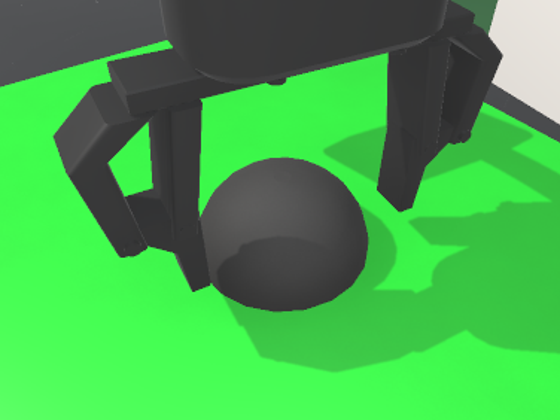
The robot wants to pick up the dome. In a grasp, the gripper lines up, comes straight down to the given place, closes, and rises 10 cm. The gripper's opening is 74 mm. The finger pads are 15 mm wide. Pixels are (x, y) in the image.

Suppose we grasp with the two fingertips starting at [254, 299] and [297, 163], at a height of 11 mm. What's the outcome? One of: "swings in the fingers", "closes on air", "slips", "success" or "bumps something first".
success
